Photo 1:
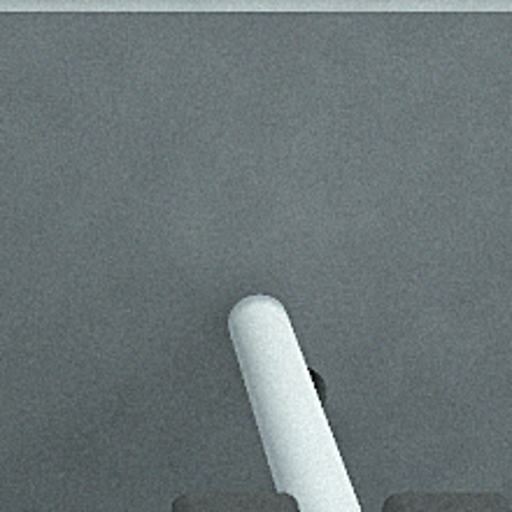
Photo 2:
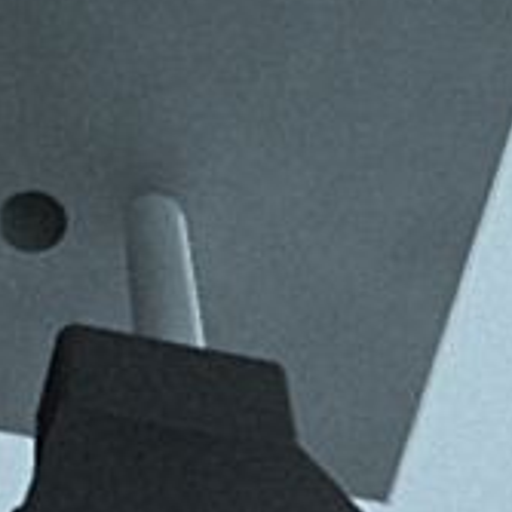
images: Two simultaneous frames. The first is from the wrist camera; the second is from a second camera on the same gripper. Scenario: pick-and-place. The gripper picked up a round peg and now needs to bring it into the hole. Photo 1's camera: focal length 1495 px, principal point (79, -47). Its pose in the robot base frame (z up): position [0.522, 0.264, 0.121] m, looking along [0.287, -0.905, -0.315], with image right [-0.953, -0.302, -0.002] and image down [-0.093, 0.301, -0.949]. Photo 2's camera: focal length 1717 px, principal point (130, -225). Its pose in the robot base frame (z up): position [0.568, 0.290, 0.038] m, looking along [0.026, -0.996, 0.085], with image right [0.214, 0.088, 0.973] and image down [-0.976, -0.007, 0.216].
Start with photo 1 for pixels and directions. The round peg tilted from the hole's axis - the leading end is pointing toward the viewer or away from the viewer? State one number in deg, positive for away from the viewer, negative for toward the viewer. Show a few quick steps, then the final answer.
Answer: Leading end at (257, 321)
20 mm back along its center line: (309, 475)
If it were straight, that would be at (292, 491)
The difference has a component of 11.5 px toward the viewer
At about 12.91 px/mm, that's 11.5 / 12.91 = 0.9 mm
Its back end leans asin(0.9 / 20) = 3° that way, so its leading end points away from the viewer
Answer: 3

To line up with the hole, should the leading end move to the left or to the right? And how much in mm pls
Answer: 1.6 mm right

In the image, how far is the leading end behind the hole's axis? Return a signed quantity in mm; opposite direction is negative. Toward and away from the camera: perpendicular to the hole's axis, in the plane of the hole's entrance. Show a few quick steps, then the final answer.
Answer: Photo 1: leading end at (257, 321), hole at (294, 394)
Photo 2: leading end at (152, 221), hole at (32, 221)
Let g be the gap along the axis, d the offset away from photo 1's camera, and s the offset to the right in photo 1
s ≈ -1.6 mm
In photo 1 it looks -5.8 mm out along the axis: 0.58 g + 0.81 d + 0.01 s = -5.8
In photo 2 it looks 8.9 mm across the axis (right is positive): -1.0 d + 0.07 s = 8.9
Solving: g = 2.6 mm, d = -9.0 mm
Answer: -9.0

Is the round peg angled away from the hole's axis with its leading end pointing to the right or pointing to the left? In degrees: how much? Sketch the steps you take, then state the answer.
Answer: Leading end at (257, 321)
20 mm back along its center line: (309, 475)
If it were straight, that would be at (292, 491)
The difference has a component of 19.7 px to the right
At about 15.49 px/mm, that's 19.7 / 15.49 = 1.3 mm
Its back end leans asin(1.3 / 20) = 4° that way, so its leading end points to the left
Answer: 4° left
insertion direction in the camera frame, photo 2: [-0.02, -0.29, 0.96]
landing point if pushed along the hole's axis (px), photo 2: (151, 202)
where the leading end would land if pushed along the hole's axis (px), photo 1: (254, 303)
